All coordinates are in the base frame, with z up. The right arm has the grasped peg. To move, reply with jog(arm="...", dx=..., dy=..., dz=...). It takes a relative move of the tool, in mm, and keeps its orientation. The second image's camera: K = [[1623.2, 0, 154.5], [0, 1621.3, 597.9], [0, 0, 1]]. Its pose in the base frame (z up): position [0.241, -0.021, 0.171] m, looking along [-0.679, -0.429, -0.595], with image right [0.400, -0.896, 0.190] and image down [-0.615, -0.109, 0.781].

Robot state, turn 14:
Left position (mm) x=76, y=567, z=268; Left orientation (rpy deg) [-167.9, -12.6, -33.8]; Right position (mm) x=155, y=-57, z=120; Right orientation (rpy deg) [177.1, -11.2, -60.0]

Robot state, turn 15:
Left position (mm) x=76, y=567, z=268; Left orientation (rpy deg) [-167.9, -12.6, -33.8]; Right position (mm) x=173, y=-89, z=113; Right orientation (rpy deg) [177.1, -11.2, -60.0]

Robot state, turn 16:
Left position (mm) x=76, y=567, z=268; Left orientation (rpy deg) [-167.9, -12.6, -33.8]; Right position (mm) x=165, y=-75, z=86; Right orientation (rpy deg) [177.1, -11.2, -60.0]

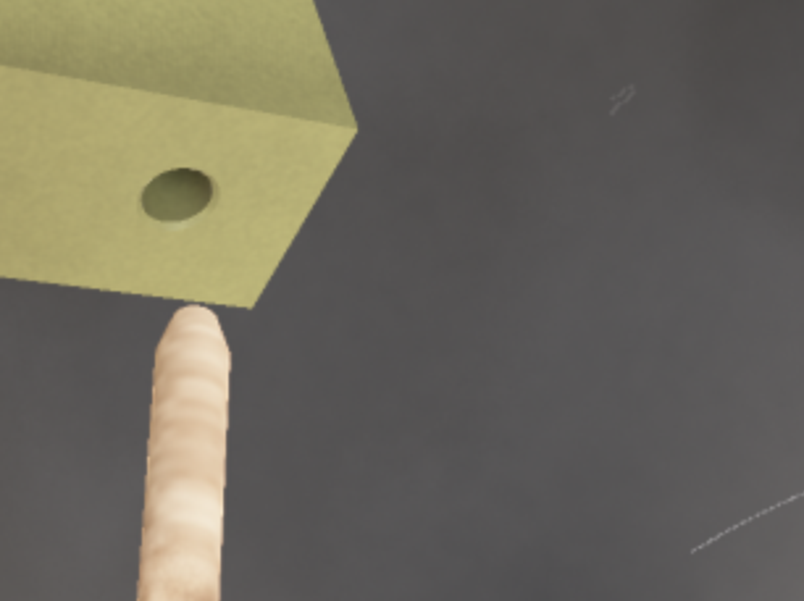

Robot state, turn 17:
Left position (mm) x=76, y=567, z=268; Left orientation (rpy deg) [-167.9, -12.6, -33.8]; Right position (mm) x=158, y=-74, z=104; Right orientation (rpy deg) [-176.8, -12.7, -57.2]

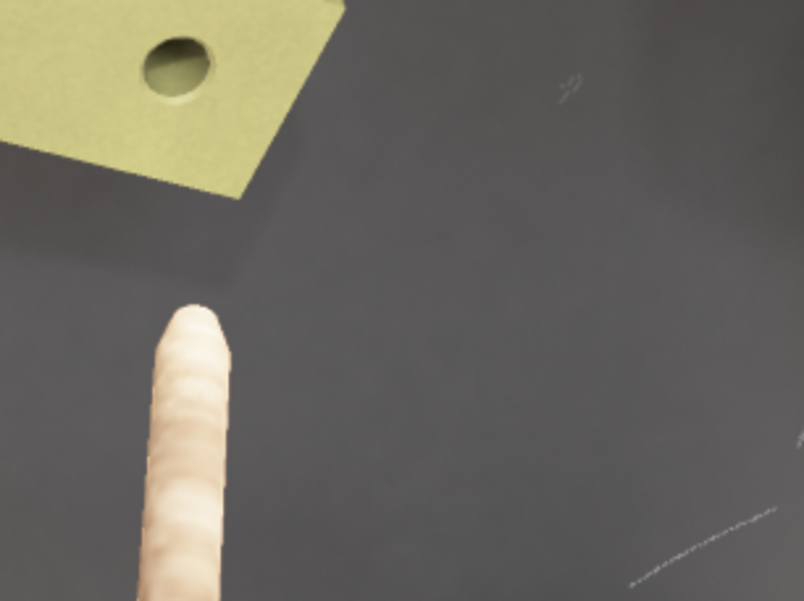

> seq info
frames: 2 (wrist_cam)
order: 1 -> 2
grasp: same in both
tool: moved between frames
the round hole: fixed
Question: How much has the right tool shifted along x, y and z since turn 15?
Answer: x=-15, y=15, z=-9

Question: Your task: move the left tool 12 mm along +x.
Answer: jog(arm="left", dx=12, dy=0, dz=0)
